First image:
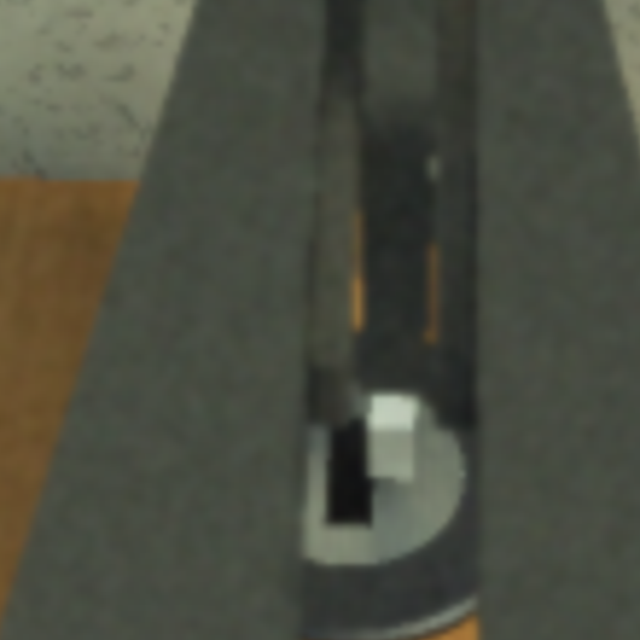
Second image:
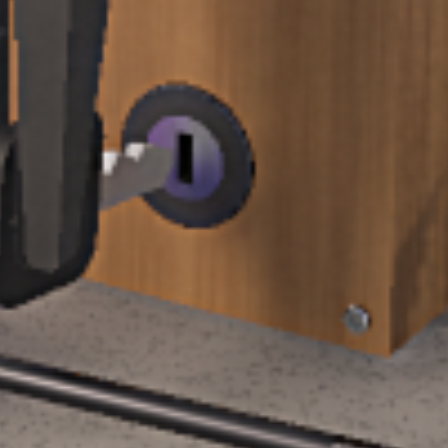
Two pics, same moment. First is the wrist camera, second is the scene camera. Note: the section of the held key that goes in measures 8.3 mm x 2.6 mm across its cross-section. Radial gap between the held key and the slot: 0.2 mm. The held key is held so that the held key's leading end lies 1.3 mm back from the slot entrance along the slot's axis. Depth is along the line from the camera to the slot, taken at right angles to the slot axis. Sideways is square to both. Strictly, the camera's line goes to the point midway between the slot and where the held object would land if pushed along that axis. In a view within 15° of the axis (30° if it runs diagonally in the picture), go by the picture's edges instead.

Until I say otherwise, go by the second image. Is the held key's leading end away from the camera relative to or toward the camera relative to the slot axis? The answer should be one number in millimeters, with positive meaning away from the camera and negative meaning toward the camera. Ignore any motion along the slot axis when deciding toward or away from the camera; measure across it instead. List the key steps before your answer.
The second image: tip at (166, 156), slot at (184, 158)
The first image: tip at (391, 460), slot at (350, 470)
Let g be the gap along the axis, d the offset away from the second image's camera, and s the offset downward in the second image
s ≈ -1.9 mm
In the second image it looks 2.3 mm out along the axis: 0.6 g + 0.8 d = 2.3
In the first image it looks 2.6 mm across the axis (right is positive): 0.81 d - 0.59 s = 2.6
Solving: g = 1.4 mm, d = 1.8 mm
Final answer: +1.8
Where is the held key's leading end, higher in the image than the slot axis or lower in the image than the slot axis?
higher
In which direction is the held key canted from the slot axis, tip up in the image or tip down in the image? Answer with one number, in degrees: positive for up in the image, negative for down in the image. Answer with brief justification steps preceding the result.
Tip at (166, 156)
30 mm back along its center line: (63, 196)
If it were straight, that would be at (66, 219)
The difference has a component of 21.4 px up in the image
At about 6.58 px/mm, that's 21.4 / 6.58 = 3.3 mm
Its back end leans asin(3.3 / 30) = 6° that way, so its tip points down in the image
Final answer: -6
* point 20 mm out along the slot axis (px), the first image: (345, 237)
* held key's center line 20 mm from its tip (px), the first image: (396, 257)
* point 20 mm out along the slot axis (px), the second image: (119, 199)
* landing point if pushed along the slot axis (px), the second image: (170, 153)
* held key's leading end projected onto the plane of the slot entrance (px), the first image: (392, 475)
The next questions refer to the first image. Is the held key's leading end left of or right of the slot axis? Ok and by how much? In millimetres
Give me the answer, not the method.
right, 2.6 mm
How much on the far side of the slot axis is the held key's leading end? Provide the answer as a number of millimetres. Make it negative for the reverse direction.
-0.4
